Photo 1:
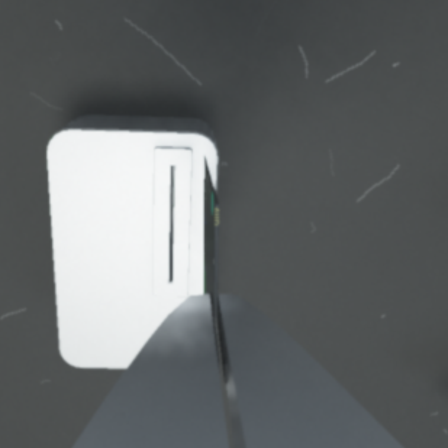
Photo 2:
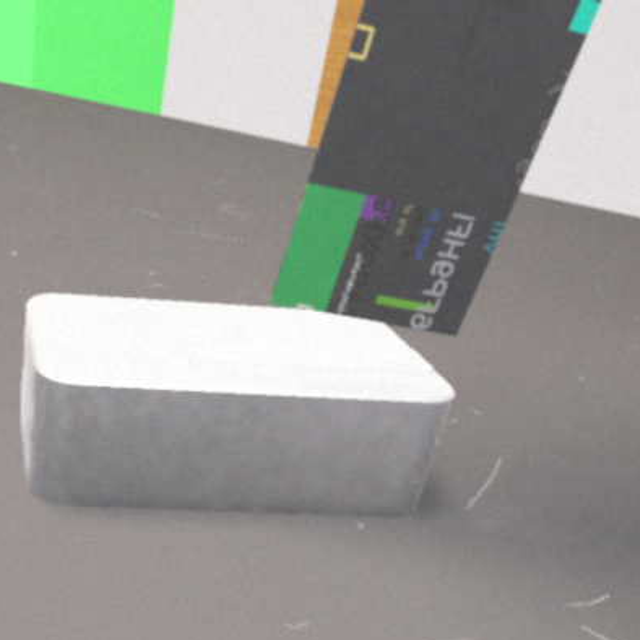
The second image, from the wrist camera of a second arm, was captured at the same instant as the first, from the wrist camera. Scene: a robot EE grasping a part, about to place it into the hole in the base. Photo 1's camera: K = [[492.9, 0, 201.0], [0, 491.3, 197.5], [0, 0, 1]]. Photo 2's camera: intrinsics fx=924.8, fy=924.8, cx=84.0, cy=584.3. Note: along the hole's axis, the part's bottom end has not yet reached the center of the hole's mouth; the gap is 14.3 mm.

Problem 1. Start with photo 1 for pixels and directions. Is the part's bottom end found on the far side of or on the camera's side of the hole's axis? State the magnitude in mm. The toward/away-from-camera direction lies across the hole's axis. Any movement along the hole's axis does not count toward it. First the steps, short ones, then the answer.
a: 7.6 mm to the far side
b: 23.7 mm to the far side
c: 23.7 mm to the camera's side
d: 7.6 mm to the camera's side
Photo 1: tip at (204, 222), hole at (171, 226)
Photo 2: tip at (364, 320), hole at (308, 352)
Let g be the gap along the axis, d the offset away from photo 1's camera, and s the offset to the right in photo 1
s ≈ 13.6 mm
In photo 1 it looks -2.9 mm out along the axis: 0.37 g + 0.93 d - 0.08 s = -2.9
In photo 2 it looks 10.5 mm out along the axis: 0.95 g - 0.12 d - 0.29 s = 10.5
Solving: g = 14.2 mm, d = -7.6 mm
So: d
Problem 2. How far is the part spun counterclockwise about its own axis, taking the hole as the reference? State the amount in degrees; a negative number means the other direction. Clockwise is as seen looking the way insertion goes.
2
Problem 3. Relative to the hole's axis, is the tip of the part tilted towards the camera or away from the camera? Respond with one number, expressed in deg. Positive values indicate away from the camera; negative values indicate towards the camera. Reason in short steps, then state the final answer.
If it were straight, the part would be seen about 21° from end-on
It's seen about 15° from end-on
Its back end leans 21 - 15 = 6° towards the camera, so its tip points away from the camera
So: 6
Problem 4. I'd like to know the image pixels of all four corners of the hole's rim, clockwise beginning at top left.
(171, 168), (174, 168), (172, 280), (169, 280)
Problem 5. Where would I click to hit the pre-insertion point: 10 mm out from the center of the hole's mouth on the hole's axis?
(170, 235)
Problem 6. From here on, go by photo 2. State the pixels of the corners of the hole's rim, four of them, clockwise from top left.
(217, 346), (395, 356), (397, 358), (218, 347)
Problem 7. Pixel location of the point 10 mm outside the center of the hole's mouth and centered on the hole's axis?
(316, 317)
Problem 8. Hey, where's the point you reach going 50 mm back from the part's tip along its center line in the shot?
(442, 112)
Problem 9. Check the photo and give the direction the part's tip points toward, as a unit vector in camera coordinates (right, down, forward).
[-0.20, 0.82, 0.54]
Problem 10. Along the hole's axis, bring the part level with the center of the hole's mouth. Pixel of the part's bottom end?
(350, 371)
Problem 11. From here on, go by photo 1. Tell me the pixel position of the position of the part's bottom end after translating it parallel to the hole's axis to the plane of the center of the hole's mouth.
(203, 210)
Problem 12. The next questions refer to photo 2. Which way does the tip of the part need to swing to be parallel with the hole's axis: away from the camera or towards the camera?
away
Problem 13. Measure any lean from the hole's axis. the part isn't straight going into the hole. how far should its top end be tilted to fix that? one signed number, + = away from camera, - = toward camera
-3°
